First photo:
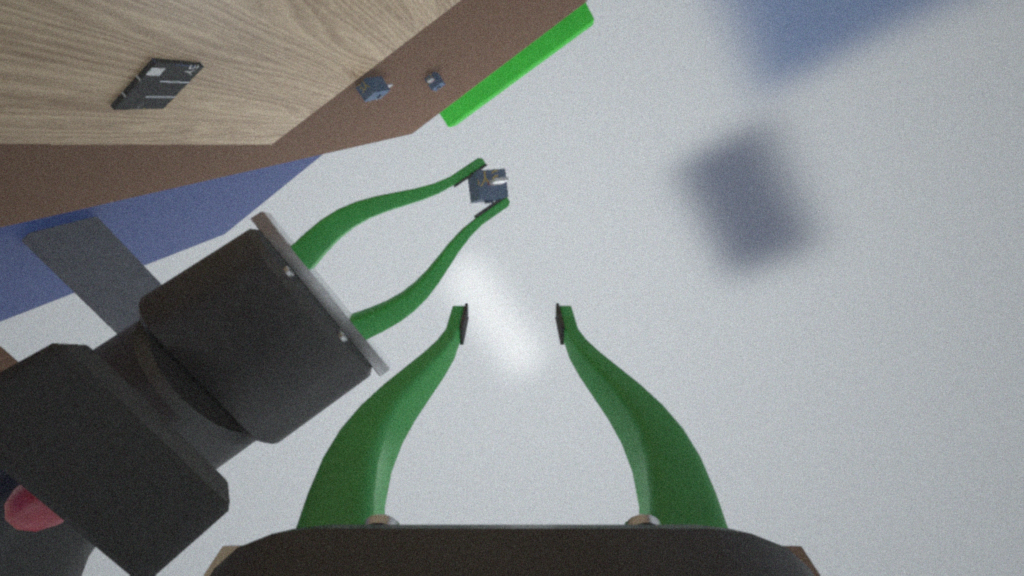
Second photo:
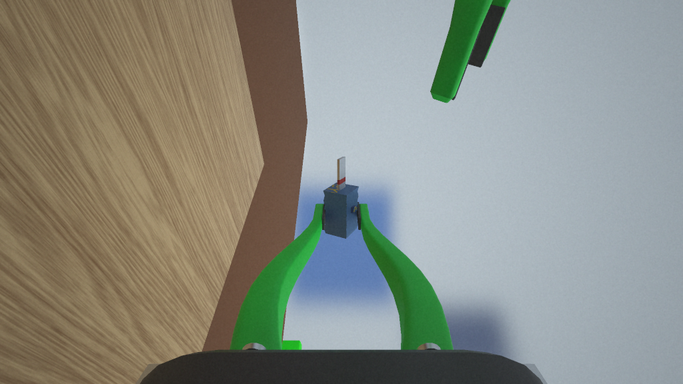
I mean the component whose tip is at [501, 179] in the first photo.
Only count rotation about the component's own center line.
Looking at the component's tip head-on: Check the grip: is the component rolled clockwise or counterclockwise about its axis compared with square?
clockwise

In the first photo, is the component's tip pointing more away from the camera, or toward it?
toward
